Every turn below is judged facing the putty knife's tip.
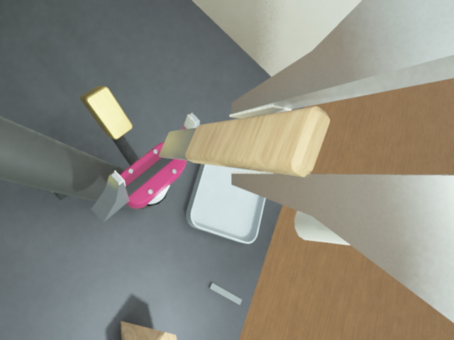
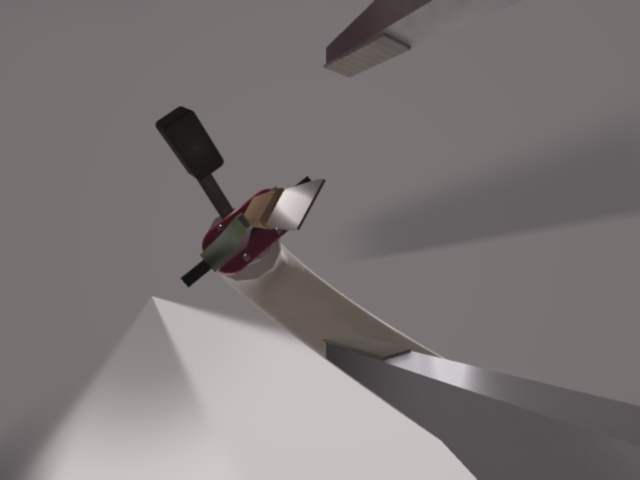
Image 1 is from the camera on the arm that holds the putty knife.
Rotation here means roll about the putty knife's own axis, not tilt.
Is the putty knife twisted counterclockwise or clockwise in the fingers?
Counterclockwise
